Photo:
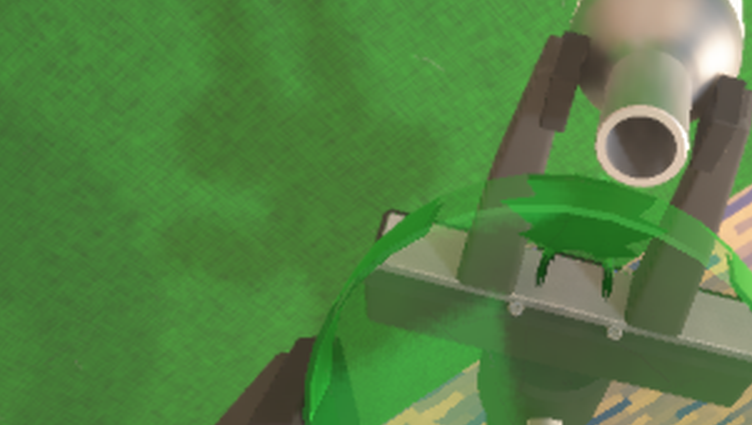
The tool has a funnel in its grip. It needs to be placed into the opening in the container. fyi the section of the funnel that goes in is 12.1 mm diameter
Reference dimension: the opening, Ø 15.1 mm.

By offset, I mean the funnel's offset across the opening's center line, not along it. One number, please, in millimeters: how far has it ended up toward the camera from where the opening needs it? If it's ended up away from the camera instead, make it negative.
+2.2 mm

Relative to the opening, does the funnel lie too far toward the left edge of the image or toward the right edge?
It lies too far toward the left edge.

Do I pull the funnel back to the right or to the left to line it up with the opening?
right

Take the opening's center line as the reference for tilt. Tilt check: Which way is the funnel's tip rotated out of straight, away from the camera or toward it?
The tip is rotated 11.9° away from the camera.

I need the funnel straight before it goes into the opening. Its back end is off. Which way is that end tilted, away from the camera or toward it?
Toward the camera.

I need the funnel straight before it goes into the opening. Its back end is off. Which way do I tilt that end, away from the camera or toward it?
Away from the camera.
